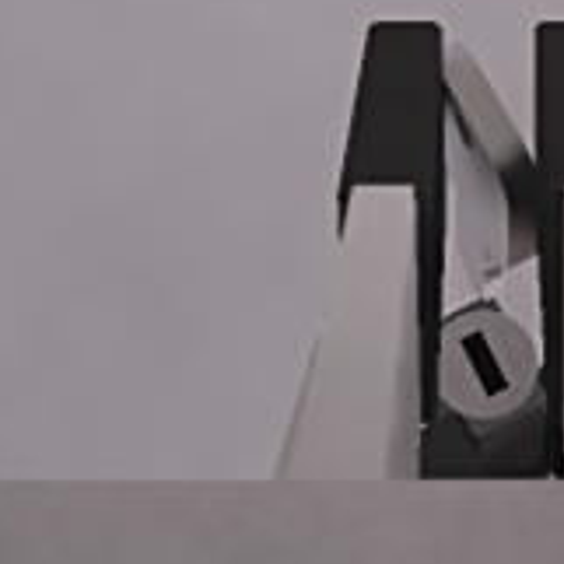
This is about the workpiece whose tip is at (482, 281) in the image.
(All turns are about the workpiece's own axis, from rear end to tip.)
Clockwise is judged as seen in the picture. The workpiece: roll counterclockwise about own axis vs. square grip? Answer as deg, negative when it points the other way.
26.8
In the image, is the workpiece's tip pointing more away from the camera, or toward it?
away
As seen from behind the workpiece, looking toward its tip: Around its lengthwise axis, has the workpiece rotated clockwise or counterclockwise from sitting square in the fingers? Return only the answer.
counterclockwise
